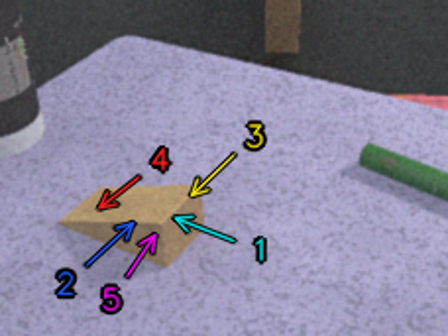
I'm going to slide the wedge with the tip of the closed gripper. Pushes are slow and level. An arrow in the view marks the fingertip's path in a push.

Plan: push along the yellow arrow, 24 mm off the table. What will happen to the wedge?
It slides, and turns clockwise by about 10° (seen from above).
